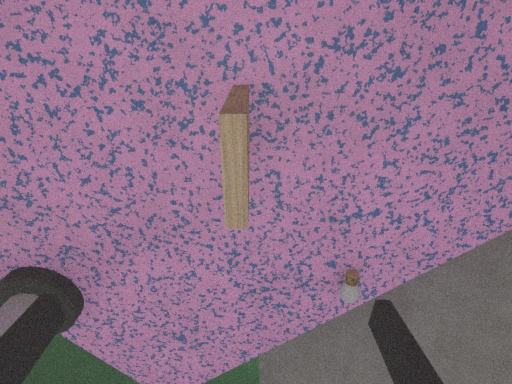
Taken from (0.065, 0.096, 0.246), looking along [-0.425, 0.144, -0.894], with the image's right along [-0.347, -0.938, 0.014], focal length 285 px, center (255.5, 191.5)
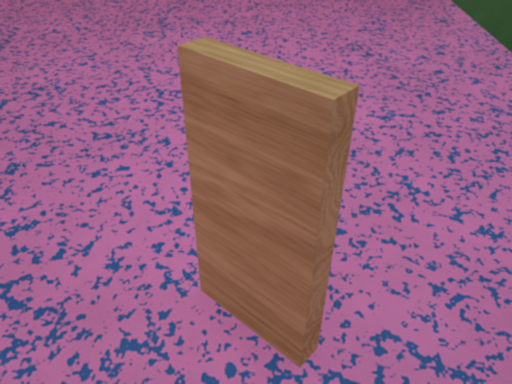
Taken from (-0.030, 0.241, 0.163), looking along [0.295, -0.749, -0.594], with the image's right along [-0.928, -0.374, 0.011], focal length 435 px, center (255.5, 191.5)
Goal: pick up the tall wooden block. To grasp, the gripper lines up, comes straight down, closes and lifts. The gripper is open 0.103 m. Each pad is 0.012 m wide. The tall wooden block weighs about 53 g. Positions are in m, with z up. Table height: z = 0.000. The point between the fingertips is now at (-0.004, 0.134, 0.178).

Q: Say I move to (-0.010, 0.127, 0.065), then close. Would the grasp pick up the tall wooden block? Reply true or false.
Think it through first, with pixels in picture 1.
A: Open fingertips: (174, 177) and (322, 182)
Their height above the table: 0.065 m
Way in: clear.
The fingers overlap it by 0.053 m from their tips.
Width at the pads: 0.013 m
Once gripped, the pads press on it head-on.
Weight: about 53 g
Center of mass: (239, 141), 0.027 m horizontally from the middle of where it's gripped
The pads can hold that.
Answer: true

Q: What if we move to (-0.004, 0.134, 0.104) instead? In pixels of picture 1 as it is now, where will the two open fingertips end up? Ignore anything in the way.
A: (140, 199) and (322, 204)

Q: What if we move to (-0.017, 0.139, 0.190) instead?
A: (51, 368) and (375, 371)

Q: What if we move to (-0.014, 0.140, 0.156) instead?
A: (97, 282) and (342, 286)

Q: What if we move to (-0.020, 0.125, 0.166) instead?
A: (126, 303) and (390, 307)
